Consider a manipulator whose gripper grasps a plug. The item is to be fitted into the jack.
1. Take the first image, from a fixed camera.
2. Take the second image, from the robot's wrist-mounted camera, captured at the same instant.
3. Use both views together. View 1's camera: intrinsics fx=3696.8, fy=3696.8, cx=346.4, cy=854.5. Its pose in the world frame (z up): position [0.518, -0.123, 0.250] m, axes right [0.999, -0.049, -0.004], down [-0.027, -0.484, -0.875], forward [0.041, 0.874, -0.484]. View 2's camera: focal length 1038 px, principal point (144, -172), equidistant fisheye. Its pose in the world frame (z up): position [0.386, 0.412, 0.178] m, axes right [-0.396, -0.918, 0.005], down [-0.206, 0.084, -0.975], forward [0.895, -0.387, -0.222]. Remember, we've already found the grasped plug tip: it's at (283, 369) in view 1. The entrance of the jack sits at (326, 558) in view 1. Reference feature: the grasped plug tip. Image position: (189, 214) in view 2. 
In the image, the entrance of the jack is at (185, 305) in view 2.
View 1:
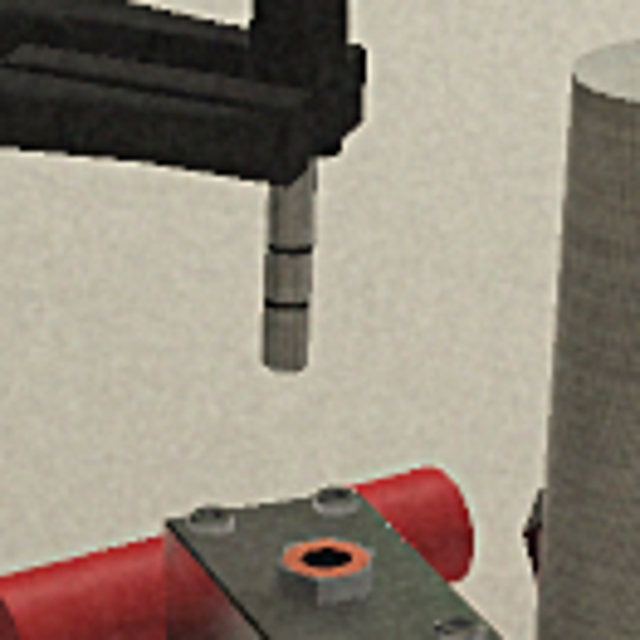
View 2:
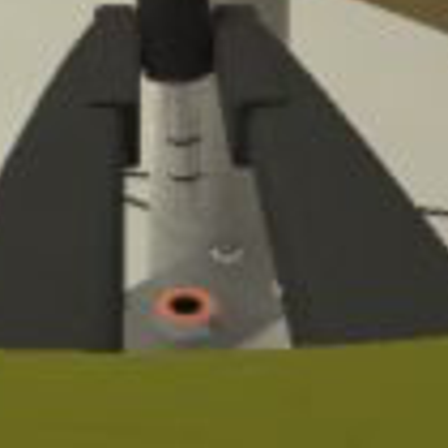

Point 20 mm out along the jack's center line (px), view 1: (325, 421)
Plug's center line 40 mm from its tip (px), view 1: (297, 70)
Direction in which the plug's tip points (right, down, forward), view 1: [-0.05, 0.91, 0.42]
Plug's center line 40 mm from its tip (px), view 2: (174, 15)
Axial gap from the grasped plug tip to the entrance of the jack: 2.66 cm
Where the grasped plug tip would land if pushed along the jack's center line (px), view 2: (185, 323)
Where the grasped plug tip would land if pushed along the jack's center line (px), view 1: (286, 551)
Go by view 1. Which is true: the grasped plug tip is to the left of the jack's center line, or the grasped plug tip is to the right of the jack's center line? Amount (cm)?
Left, 0.54 cm
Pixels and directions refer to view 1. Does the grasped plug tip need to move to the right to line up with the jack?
Yes
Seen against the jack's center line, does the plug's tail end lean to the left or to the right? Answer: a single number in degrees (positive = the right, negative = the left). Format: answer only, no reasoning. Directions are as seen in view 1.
3
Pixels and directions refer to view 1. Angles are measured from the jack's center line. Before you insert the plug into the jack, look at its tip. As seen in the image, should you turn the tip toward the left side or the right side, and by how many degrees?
The right side, 3 degrees
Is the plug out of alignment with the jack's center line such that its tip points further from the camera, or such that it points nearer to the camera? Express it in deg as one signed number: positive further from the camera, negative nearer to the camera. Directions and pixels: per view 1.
-4
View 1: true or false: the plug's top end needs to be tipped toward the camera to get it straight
true
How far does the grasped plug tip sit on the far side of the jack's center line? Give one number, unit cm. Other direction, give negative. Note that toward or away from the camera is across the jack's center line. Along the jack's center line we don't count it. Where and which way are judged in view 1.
0.24
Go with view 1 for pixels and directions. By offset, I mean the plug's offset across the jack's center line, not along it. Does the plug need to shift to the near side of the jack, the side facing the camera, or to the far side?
near
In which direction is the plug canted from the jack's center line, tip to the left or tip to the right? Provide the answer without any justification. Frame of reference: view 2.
Right
